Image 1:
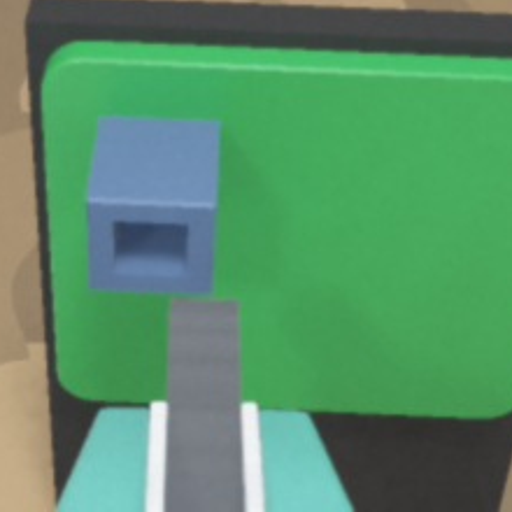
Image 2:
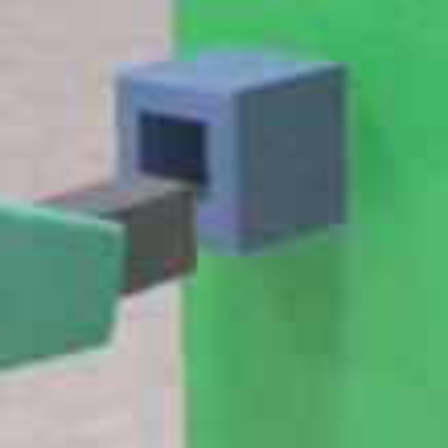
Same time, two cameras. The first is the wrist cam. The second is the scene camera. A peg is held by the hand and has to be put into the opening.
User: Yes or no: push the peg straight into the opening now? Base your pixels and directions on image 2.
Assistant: No. Move the peg 4.9 mm up in the image and 5.7 mm away from the camera. Then guide it straight in.
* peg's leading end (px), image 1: (203, 320)
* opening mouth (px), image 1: (150, 249)
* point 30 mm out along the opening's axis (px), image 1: (129, 460)
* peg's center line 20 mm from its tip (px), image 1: (202, 469)
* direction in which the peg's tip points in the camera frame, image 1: [0.00, -0.54, 0.84]
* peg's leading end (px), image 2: (163, 220)
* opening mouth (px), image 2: (173, 163)
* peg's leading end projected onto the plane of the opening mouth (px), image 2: (227, 201)
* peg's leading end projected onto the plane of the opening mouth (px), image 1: (205, 267)
